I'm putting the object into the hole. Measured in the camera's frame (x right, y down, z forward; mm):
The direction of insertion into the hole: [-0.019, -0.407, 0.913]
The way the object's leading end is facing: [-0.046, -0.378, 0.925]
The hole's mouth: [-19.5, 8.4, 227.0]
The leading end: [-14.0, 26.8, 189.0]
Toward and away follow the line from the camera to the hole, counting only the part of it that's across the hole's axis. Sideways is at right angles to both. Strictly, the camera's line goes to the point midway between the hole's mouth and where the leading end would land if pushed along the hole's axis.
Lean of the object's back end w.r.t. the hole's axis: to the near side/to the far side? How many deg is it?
Near side, 2.0 degrees
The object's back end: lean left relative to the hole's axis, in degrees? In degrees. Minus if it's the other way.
-1.3
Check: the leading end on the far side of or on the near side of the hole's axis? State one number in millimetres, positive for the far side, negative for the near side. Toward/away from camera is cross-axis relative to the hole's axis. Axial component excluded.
0.8
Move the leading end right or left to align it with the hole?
Left
